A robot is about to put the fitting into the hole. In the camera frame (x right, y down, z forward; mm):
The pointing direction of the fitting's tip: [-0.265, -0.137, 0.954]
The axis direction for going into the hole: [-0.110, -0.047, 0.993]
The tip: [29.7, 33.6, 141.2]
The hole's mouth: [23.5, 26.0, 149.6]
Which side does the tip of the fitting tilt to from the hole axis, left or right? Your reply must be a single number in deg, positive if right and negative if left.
-9

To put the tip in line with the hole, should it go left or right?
Left

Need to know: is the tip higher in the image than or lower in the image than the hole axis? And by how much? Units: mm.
Lower, 7 mm

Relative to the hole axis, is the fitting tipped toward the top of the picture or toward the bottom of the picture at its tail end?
Down
